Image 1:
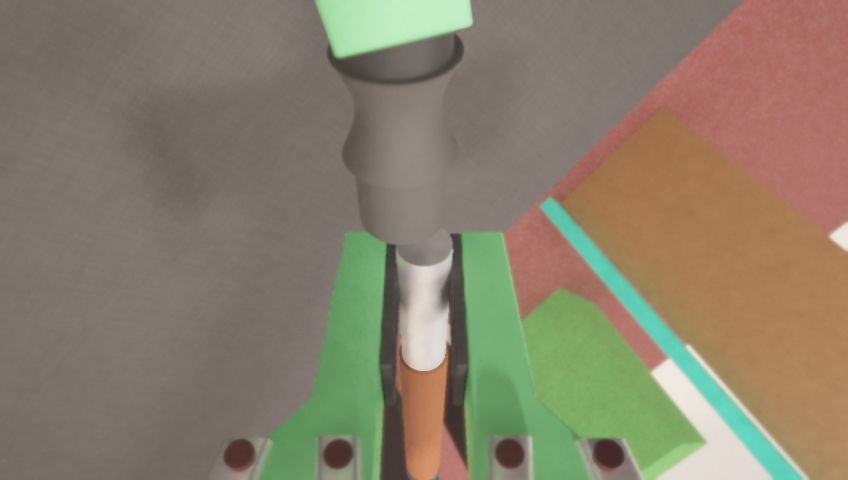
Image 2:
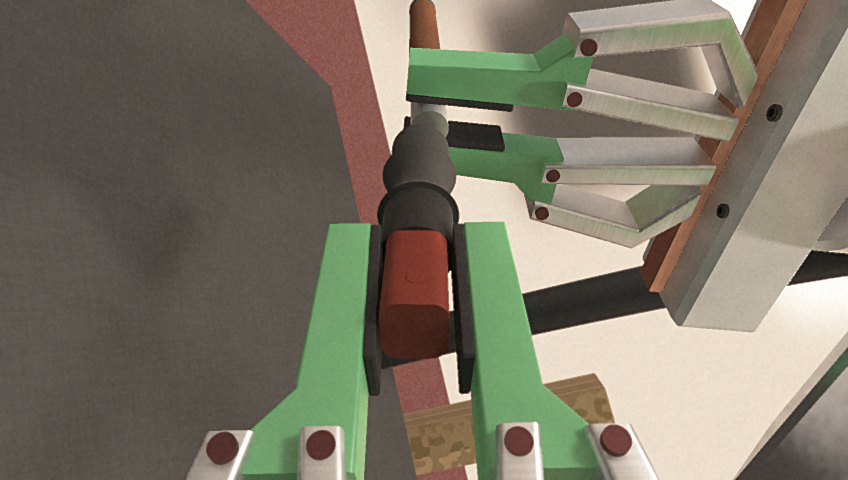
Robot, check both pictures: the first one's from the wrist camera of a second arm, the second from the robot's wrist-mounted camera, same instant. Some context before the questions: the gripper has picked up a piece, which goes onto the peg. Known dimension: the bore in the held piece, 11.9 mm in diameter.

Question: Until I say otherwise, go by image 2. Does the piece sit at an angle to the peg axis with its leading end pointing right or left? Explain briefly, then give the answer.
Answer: Leading end at [420, 149]
50 mm back along its center line: [416, 256]
If it were straight, that would be at [423, 255]
The difference has a component of 6.5 px left
At about 4.5 px/mm, that's 6.5 / 4.5 = 1.4 mm
Its back end leans asin(1.4 / 50) = 2° that way, so its leading end points right
=> right
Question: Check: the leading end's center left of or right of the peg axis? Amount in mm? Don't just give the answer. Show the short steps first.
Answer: Leading end at [420, 149], peg at [429, 128]
Gap along the axis ≈ 6.2 mm
Pushed straight on, it lands at [420, 140]
Its miss has a component of 10.0 px left
Scale that way ≈ 3.3 px/mm
Offset = 10.0 / 3.3 = 3.0 mm
=> 3.0 mm left
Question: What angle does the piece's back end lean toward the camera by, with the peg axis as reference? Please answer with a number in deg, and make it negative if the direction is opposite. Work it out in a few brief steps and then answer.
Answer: If it were straight, the piece would be seen about 28° from end-on
It's seen about 28° from end-on
Its back end leans 28 - 28 = 0°
=> 0
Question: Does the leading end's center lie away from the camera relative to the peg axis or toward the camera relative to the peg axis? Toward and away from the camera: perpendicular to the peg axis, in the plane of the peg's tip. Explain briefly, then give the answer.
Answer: Image 2: leading end at [420, 149], peg at [429, 128]
Image 1: leading end at [403, 213], peg at [424, 244]
Let g be the gap along the axis, d the offset away from image 2's camera, and s the offset to the right in image 2
s ≈ -3.0 mm
In image 2 it looks 6.0 mm out along the axis: 0.43 g + 0.9 d + 0.02 s = 6.0
In image 1 it looks 5.9 mm out along the axis: 0.65 g - 0.11 d - 0.75 s = 5.9
Solving: g = 6.2 mm, d = 3.7 mm
=> away
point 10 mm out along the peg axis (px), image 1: [424, 209]
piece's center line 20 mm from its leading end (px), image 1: [399, 129]
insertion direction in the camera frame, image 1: [0.00, 0.65, 0.76]
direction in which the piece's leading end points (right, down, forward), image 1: [0.00, 0.67, 0.74]
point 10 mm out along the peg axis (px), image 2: [430, 144]
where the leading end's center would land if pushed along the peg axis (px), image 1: [404, 234]
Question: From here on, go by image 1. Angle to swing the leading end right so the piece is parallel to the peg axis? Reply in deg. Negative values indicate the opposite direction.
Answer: 0
